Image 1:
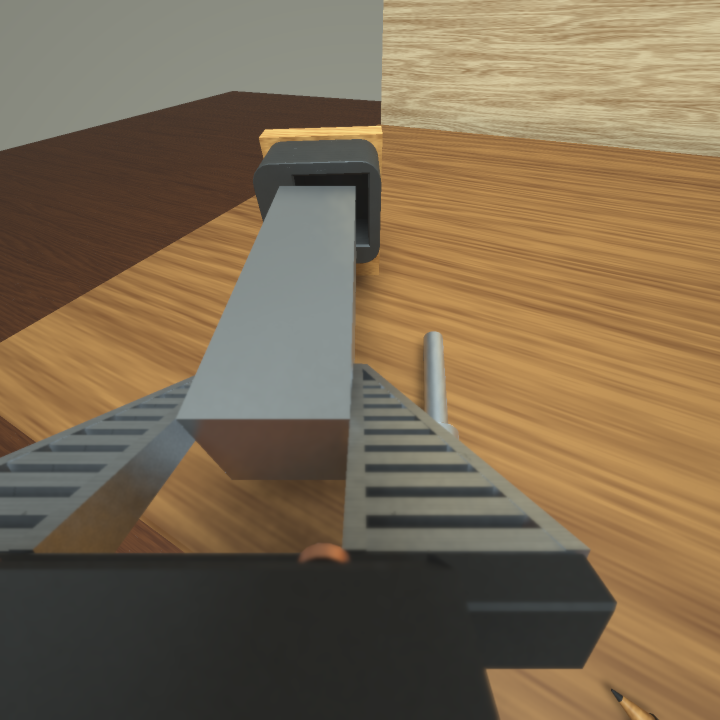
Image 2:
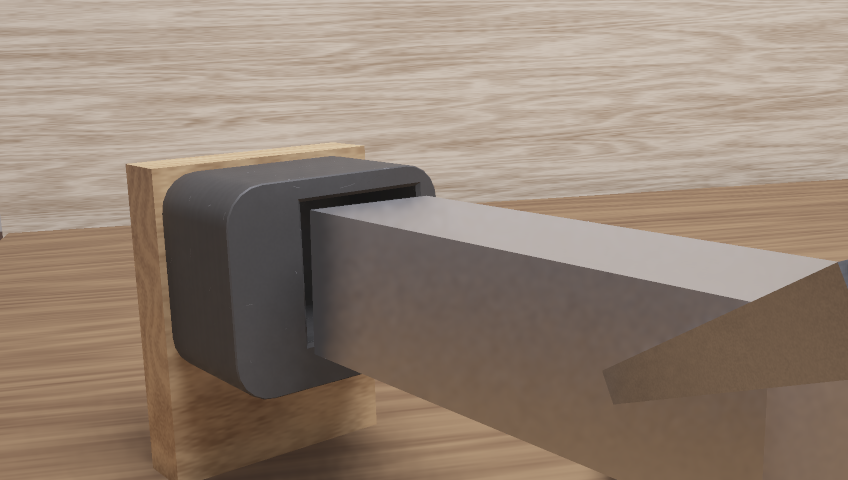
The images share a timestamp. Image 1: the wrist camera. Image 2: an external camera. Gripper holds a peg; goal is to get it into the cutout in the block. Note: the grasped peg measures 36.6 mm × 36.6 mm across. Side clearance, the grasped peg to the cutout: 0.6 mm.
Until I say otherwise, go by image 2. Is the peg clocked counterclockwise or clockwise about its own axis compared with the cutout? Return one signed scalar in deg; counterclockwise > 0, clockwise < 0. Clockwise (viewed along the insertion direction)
-1.5

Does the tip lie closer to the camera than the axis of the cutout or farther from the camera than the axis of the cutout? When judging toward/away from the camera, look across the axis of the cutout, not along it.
closer

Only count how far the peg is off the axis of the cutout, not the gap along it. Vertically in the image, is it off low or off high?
Low
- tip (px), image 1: (321, 223)
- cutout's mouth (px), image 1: (334, 213)
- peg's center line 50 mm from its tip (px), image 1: (311, 279)
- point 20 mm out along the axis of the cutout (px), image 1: (331, 231)
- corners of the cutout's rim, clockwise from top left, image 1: (293, 176), (368, 174), (368, 245), (305, 246)
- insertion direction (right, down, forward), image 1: [0.00, -0.76, 0.65]
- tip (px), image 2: (372, 272)
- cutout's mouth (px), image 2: (365, 262)
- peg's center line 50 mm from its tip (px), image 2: (504, 308)
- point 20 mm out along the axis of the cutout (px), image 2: (410, 274)
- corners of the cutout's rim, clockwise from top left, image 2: (301, 202), (417, 185), (422, 316), (309, 344)
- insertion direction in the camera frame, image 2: [-0.62, -0.13, 0.77]
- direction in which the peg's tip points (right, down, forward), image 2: [-0.62, -0.13, 0.77]
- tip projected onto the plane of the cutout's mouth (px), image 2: (346, 265)
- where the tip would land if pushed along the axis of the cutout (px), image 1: (323, 213)
